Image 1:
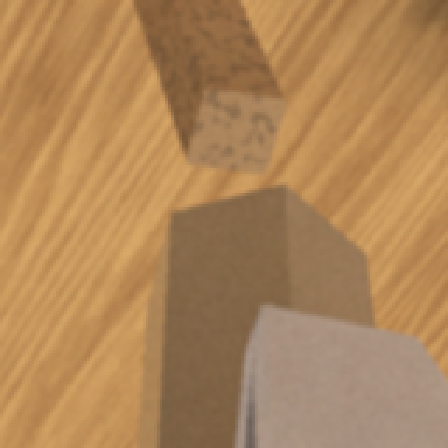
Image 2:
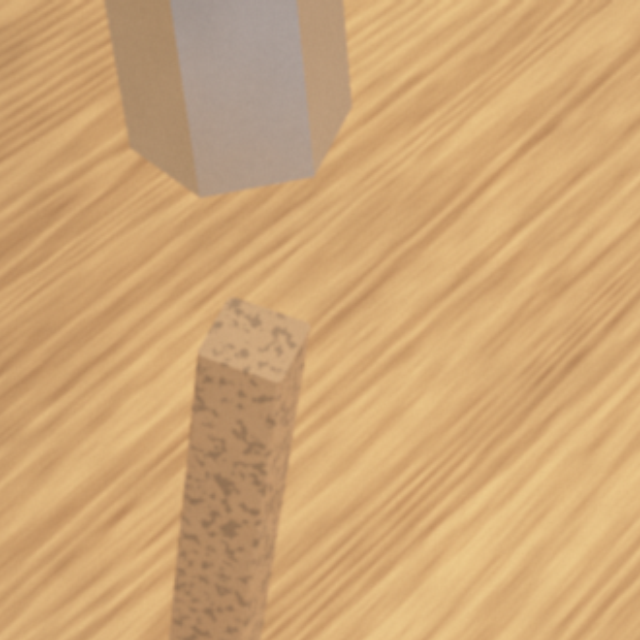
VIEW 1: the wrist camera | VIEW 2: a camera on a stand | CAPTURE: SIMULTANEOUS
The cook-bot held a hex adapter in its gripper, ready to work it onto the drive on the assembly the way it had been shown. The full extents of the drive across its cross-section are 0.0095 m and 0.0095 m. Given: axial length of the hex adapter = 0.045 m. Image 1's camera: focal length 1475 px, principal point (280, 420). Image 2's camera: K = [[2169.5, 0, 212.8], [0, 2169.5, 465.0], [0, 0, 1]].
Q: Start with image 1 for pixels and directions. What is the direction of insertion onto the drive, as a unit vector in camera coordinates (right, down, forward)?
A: [-0.22, -0.65, 0.73]

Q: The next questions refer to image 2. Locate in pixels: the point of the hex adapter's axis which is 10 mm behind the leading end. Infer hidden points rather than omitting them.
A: (230, 43)

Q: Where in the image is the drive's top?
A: (254, 339)

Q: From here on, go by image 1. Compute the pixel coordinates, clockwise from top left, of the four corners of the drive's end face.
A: (205, 87), (288, 99), (265, 174), (185, 164)

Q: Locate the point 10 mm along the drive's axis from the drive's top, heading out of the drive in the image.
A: (255, 181)

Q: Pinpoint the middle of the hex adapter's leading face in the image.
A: (255, 278)

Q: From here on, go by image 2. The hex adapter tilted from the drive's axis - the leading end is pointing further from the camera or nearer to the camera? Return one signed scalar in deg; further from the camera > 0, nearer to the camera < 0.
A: -3

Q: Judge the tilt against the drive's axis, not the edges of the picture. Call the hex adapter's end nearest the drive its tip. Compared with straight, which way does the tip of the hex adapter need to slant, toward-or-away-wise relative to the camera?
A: Away from the camera

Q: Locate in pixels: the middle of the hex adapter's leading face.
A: (241, 130)

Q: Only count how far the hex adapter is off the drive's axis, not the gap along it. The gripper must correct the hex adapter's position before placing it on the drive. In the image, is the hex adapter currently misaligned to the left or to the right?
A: To the left

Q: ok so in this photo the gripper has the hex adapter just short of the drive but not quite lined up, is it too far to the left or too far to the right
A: too far to the left

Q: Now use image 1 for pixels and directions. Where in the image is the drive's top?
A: (236, 132)

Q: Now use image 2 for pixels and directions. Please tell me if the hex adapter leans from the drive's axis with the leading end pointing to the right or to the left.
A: Right

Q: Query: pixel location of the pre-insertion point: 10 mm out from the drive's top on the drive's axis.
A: (263, 271)

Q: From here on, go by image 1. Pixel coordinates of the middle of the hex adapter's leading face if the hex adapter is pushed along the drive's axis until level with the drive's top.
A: (201, 130)

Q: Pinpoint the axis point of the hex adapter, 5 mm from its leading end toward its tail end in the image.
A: (256, 308)

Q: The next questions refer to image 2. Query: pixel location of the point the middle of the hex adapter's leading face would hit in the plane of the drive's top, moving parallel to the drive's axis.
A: (219, 329)

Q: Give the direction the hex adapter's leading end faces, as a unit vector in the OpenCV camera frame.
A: [0.11, 0.69, 0.71]

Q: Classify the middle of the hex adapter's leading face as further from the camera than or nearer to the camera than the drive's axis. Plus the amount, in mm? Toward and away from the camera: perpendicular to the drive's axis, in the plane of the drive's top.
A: 1 mm further

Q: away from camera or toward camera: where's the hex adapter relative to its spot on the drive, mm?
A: away from camera, 1 mm

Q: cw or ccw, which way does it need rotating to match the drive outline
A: cw

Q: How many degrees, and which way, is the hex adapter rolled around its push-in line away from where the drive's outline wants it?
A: 31° counterclockwise.

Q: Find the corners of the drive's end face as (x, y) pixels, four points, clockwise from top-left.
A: (229, 295), (312, 323), (280, 383), (195, 354)
